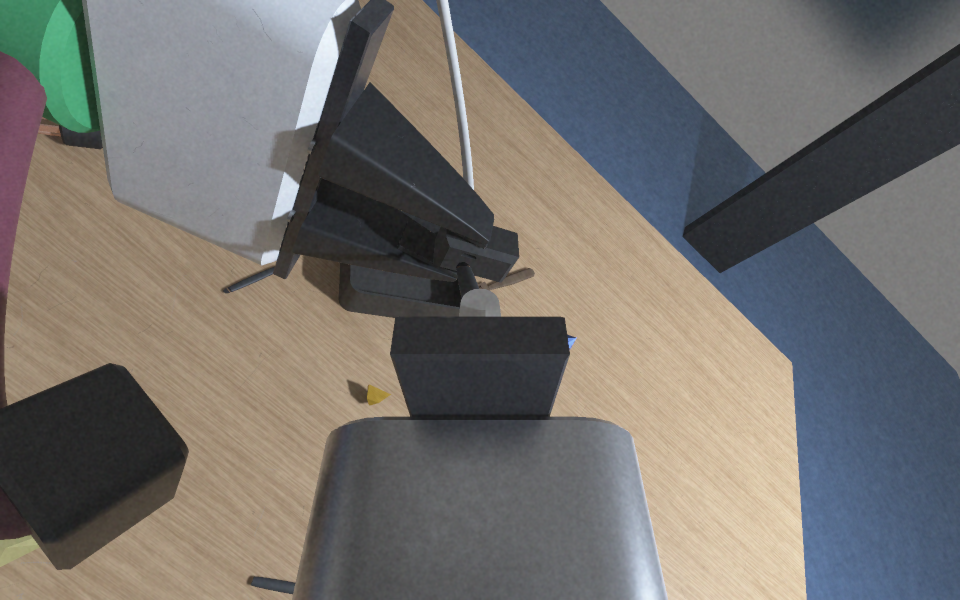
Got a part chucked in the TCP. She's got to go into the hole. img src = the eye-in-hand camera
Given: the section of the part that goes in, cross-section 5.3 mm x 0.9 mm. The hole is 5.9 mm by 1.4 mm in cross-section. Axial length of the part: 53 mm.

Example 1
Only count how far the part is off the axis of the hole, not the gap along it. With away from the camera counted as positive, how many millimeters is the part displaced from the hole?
1.8 mm

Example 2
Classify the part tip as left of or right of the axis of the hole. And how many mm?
left, 2.7 mm

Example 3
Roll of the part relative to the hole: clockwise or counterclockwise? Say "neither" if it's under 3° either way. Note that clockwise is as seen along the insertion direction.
counterclockwise

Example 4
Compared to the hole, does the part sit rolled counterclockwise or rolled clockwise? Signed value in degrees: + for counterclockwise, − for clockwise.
20

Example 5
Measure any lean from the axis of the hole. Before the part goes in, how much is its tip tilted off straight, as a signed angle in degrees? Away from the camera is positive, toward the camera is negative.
+20°

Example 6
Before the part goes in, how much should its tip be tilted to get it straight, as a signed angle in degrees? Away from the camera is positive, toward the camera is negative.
-20°

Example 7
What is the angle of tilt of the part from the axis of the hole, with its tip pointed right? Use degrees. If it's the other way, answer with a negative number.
-8

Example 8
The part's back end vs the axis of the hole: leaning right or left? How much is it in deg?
right, 8°
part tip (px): (462, 262)
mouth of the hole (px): (469, 256)
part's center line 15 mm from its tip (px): (467, 282)
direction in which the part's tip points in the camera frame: [-0.16, -0.53, 0.83]
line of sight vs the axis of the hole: 47°
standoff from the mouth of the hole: 1.8 mm
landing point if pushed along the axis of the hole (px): (462, 259)
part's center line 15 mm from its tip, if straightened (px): (461, 293)
